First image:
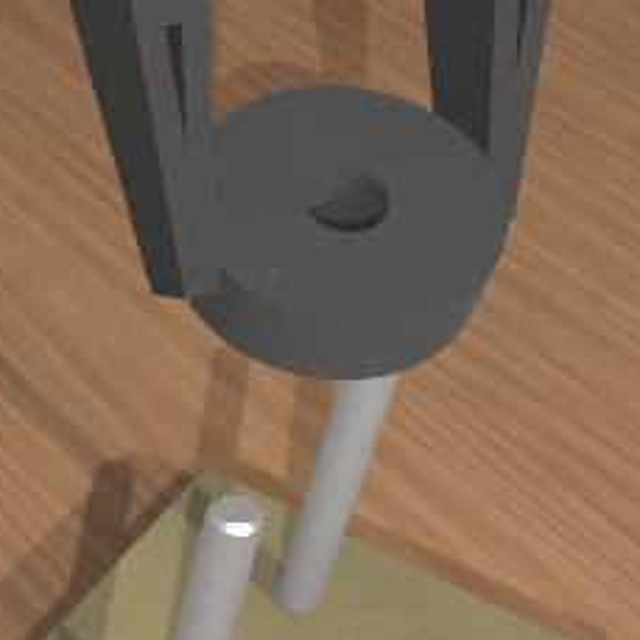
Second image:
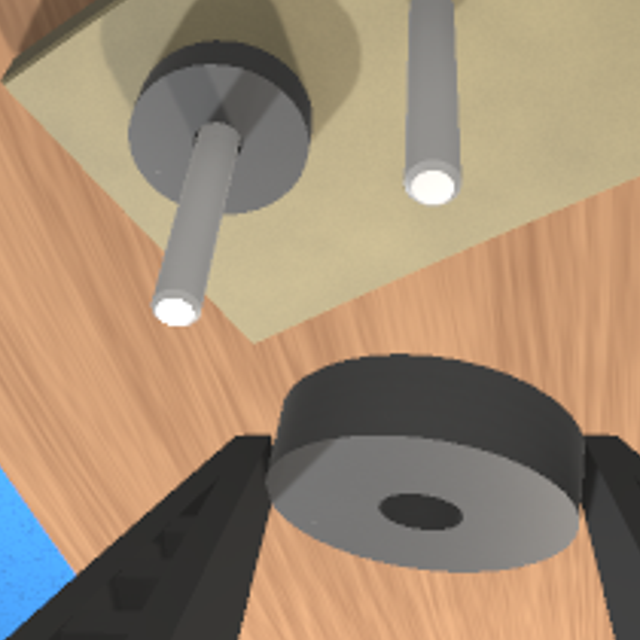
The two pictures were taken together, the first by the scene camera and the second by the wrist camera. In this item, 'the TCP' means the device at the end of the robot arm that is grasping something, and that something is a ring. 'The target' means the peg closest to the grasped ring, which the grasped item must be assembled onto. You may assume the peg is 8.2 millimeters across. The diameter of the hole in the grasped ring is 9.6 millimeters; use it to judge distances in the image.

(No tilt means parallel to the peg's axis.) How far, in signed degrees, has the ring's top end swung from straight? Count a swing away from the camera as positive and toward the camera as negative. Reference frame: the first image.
-14°
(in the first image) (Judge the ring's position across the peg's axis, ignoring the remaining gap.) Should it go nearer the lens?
No
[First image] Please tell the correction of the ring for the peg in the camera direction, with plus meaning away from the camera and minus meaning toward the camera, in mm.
+3.0 mm
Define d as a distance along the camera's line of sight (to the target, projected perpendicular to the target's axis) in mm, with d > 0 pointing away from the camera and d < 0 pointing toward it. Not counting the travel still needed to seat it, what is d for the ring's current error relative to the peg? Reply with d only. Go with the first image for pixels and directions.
-3.0
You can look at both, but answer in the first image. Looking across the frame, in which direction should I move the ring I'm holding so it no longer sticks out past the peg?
To the left.
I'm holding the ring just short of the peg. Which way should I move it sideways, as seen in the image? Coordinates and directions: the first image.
Left.
